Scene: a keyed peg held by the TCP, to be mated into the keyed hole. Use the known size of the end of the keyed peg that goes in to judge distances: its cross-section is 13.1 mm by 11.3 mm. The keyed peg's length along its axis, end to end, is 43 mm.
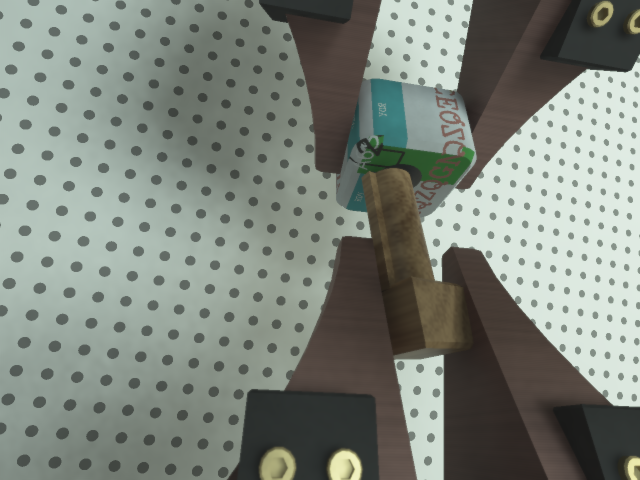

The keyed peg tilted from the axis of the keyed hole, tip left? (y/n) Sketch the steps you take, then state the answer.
Tip at (387, 180)
30 mm back along its center line: (410, 293)
If it were straight, that would be at (395, 292)
The difference has a component of 14.6 px right
At about 4.73 px/mm, that's 14.6 / 4.73 = 3.1 mm
Its back end leans asin(3.1 / 30) = 6° that way, so its tip points left
Final answer: yes
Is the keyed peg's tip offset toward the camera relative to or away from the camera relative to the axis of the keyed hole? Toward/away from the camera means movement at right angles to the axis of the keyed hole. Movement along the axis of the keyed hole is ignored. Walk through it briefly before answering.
Tip at (387, 180), keyed hole at (398, 179)
Gap along the axis ≈ 0.8 mm
Pushed straight in, it lands at (387, 177)
Its miss has a component of 2.7 px toward the camera
Scale that way ≈ 2.39 px/mm
Offset = 2.7 / 2.39 = 1.1 mm
Final answer: toward
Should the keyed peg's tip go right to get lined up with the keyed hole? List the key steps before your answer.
Tip at (387, 180), keyed hole at (398, 179)
Gap along the axis ≈ 0.8 mm
Pushed straight in, it lands at (387, 177)
Its miss has a component of 10.7 px left
Scale that way ≈ 4.0 px/mm
Offset = 10.7 / 4.0 = 2.7 mm
Final answer: yes
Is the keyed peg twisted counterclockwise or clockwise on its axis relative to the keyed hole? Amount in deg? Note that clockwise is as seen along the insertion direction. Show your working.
Across its tip, its midline runs from (374, 189) to (401, 169)
Matched to the keyed hole, that would run from (381, 191) to (394, 168)
So it's rolled about 24° clockwise
Final answer: 24° clockwise
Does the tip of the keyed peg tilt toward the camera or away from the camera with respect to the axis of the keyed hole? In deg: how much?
4° toward
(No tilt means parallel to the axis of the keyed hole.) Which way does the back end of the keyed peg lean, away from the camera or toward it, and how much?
Away from the camera, 4 degrees.
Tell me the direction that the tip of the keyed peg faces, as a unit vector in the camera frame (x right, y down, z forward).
[-0.09, -0.90, 0.43]
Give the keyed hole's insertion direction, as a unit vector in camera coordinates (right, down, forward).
[0.03, -0.88, 0.47]
